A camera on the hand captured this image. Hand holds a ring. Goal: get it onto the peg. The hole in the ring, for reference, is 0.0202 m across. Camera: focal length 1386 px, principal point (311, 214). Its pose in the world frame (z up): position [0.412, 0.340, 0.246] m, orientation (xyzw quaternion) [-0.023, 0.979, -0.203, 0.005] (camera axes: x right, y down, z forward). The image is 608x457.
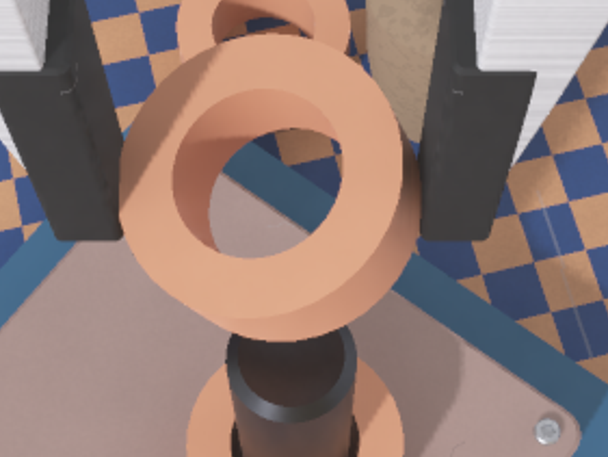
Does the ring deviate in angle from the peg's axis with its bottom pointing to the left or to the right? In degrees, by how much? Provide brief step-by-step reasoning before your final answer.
Bottom at (287, 205)
10 mm back along its center line: (265, 181)
If it were straight, that would be at (286, 171)
The difference has a component of 21.3 px to the left
At about 8.63 px/mm, that's 21.3 / 8.63 = 2.5 mm
Its rear end leans asin(2.5 / 10) = 14° that way, so its bottom points to the right
Answer: 14 deg right
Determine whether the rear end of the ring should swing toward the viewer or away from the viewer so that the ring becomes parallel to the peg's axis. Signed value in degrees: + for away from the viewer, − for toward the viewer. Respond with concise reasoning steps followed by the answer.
Bottom at (287, 205)
10 mm back along its center line: (265, 181)
If it were straight, that would be at (286, 171)
The difference has a component of 8.5 px toward the viewer
At about 7.83 px/mm, that's 8.5 / 7.83 = 1.1 mm
Its rear end leans asin(1.1 / 10) = 6° that way, so its bottom points away from the viewer
Answer: 6
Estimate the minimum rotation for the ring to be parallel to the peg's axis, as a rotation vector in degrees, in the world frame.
[8, -14, 0]
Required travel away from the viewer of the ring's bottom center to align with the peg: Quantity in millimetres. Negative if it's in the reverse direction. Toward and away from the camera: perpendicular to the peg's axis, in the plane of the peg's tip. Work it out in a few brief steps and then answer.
Bottom at (287, 205), peg at (291, 354)
Gap along the axis ≈ 12.3 mm
Pushed straight on, it lands at (289, 244)
Its miss has a component of 110.8 px away from the viewer
Scale that way ≈ 7.33 px/mm
Offset = 110.8 / 7.33 = 15.1 mm
Answer: -15.1
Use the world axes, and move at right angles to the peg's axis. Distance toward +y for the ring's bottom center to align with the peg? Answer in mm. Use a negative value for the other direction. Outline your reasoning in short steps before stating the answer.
Move to the right ≈ -0.3 mm, along [-1.00, -0.09, 0.00]
Move away from the viewer ≈ -15.1 mm, along [0.09, -1.00, 0.00]
y: -0.3 × -0.09 + -15.1 × -1.0 = 15.1 mm
Answer: 15.1
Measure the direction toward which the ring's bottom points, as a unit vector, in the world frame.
[-0.24, -0.13, -0.96]
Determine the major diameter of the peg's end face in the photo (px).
107
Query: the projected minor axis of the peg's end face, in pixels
102
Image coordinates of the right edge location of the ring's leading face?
(423, 189)
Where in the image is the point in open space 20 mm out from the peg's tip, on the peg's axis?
(288, 301)
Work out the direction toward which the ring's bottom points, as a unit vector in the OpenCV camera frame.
[0.24, 0.27, 0.93]
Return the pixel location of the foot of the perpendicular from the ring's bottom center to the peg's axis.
(289, 323)
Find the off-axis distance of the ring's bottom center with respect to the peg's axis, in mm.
15.1
